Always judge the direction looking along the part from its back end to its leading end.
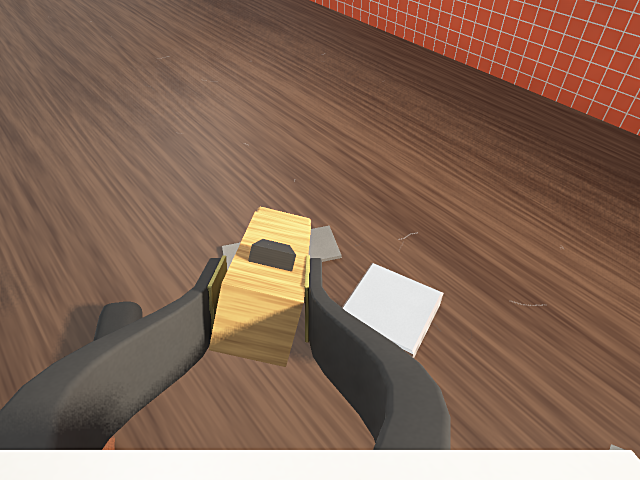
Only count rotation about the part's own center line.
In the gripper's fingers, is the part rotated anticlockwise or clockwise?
Clockwise

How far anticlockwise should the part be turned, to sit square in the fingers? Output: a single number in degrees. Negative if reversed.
+14
